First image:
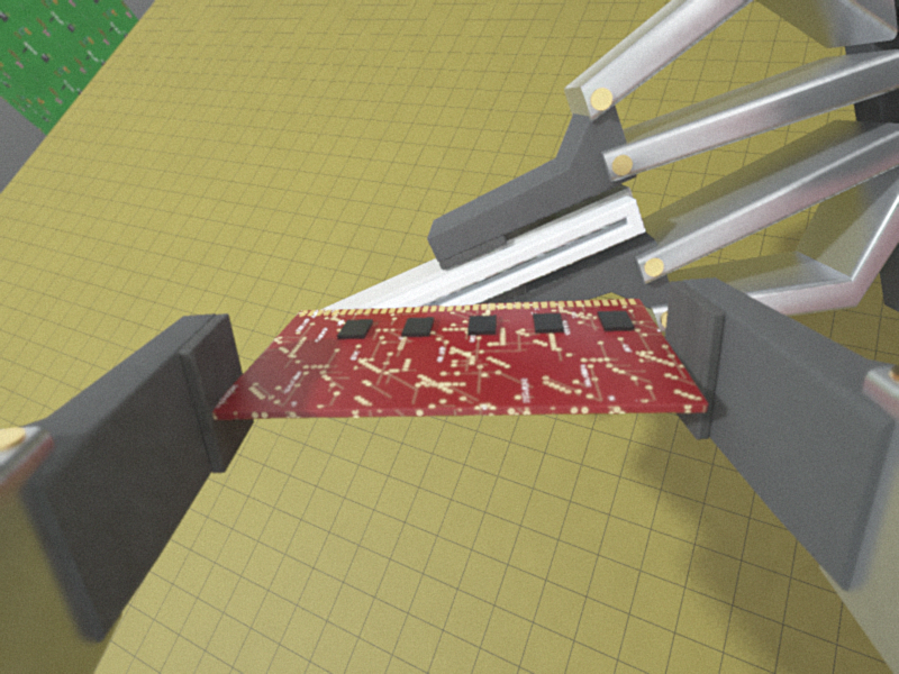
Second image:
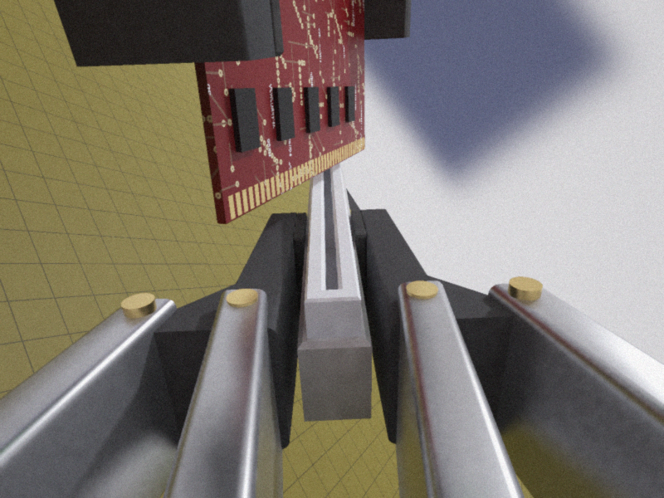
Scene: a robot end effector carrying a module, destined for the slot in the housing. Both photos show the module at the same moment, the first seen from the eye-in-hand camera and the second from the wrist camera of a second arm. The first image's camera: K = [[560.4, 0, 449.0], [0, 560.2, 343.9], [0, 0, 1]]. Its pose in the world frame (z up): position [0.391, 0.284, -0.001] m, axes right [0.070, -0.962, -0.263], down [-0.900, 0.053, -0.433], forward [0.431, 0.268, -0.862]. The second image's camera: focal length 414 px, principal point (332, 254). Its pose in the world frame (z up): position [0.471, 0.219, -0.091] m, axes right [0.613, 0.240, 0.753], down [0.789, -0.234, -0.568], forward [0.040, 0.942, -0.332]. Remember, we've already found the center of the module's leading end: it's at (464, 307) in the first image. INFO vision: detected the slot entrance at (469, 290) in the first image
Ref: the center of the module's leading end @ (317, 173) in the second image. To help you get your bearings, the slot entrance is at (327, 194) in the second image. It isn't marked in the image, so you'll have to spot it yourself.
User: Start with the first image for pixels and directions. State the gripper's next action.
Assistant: Swing the module's back end 6° to the right, pivoting on its leading end. Roll it 20° anticlockwise, as seen from its back end. Shift the module 1.8 mm to the right and 2.7 mm toward the viewer. Then slide it straight in.
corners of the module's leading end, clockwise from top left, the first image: (307, 310), (630, 298), (630, 304), (308, 316)
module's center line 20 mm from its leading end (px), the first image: (458, 341)
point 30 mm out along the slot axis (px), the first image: (477, 334)
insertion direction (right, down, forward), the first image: [-0.02, -0.38, 0.93]
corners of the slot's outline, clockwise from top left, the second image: (322, 152), (329, 152), (338, 282), (325, 282)
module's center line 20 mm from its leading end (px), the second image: (313, 82)
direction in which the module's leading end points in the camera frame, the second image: [0.04, 0.93, 0.37]
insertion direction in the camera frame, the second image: [0.04, 0.88, 0.47]
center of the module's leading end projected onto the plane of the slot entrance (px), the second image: (318, 191)
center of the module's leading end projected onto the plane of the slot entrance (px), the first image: (463, 301)

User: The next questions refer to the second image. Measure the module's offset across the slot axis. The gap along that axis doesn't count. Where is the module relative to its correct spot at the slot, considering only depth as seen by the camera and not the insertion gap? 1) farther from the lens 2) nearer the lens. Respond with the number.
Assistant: 1

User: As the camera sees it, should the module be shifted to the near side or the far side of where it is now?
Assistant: the near side
